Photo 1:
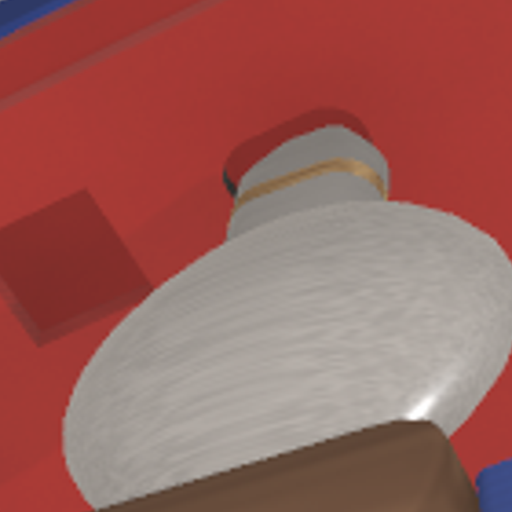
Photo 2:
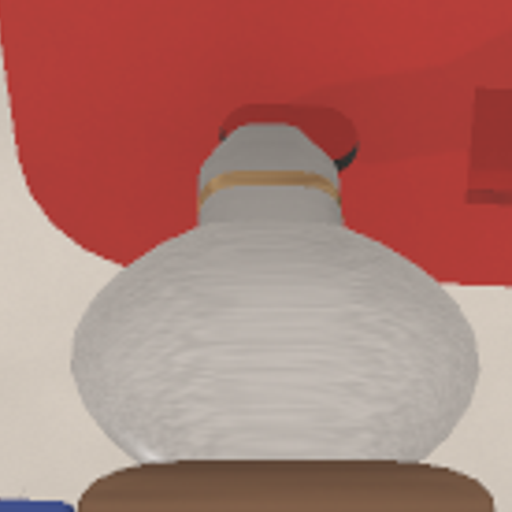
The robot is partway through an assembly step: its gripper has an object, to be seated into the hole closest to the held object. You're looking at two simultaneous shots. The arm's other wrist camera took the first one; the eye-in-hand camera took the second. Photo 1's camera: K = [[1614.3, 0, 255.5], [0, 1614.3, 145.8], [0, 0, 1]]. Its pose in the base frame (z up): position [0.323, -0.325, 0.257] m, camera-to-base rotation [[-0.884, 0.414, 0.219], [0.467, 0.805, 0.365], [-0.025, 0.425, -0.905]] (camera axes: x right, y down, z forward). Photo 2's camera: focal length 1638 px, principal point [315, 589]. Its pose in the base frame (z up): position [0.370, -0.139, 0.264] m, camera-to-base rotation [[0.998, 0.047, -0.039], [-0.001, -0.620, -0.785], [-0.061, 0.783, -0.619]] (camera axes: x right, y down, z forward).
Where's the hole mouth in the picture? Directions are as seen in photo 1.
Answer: [297, 160]
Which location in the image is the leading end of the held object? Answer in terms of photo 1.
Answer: [318, 153]
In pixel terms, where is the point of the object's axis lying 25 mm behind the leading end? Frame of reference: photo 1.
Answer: [297, 284]
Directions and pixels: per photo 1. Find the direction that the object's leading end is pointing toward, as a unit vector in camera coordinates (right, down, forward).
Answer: [0.11, -0.48, 0.87]
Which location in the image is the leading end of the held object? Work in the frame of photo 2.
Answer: [267, 143]
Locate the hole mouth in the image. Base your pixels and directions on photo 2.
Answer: [289, 140]
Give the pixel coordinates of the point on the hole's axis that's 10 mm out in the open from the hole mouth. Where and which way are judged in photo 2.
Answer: [282, 188]
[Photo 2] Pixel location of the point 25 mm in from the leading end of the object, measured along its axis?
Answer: [273, 281]
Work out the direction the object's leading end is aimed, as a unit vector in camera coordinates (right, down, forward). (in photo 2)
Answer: [-0.04, -0.77, 0.63]
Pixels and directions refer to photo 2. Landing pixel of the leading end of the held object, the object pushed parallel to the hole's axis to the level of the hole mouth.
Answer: [267, 140]
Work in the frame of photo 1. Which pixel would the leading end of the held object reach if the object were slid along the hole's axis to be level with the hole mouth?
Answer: [317, 150]
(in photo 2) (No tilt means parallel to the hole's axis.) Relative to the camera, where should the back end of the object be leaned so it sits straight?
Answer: Toward the camera
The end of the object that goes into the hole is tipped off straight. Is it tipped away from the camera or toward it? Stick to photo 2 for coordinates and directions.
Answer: toward
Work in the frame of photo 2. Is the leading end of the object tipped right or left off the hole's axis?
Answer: Left
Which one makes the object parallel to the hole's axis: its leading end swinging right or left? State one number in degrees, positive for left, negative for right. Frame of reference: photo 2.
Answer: -6.4
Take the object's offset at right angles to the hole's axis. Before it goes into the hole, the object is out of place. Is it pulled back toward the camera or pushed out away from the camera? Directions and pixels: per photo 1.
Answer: Pulled back
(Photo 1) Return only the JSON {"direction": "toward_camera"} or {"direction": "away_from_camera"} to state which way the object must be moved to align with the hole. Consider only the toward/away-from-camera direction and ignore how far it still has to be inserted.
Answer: {"direction": "away_from_camera"}
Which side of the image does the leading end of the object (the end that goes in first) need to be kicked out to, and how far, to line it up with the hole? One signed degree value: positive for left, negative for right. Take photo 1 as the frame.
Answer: 6.8°
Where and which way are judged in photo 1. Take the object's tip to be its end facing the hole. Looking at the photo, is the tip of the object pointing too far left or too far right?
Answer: It's pointing too far right.
